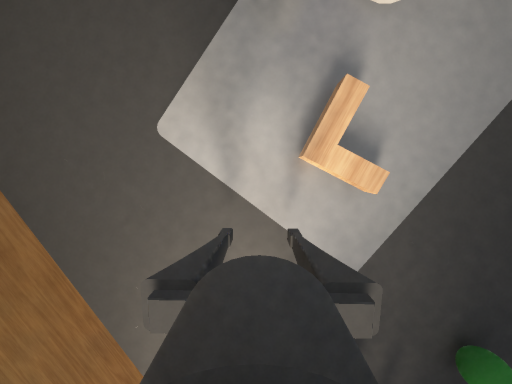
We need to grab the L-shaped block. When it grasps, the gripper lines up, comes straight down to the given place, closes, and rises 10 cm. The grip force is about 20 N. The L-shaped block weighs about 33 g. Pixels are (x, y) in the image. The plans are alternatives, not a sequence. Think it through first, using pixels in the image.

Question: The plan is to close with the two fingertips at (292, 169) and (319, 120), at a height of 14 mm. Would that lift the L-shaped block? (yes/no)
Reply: Way in: a finger hits the L-shaped block at (326, 120).
Answer: no

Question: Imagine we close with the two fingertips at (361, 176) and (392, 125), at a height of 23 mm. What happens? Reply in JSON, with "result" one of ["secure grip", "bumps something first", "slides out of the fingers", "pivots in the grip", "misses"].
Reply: Way in: clear.
Between the pads: nothing. They close 3 mm short of it.
Answer: {"result": "misses"}

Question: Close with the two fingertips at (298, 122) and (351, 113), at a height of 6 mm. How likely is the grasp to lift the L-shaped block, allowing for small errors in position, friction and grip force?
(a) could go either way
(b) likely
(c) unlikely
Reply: Way in: a finger hits the L-shaped block at (359, 102).
Answer: c
